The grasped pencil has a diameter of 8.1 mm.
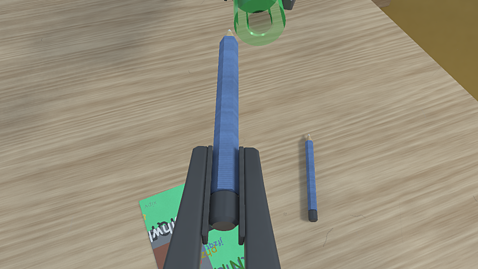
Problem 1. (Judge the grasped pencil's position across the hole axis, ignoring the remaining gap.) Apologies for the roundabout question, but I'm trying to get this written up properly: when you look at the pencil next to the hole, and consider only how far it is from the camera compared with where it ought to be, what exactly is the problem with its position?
It's too far from the camera
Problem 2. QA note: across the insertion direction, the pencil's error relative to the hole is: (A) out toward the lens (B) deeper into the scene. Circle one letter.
B
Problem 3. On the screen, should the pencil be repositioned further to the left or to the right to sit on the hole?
It should be repositioned further to the right.
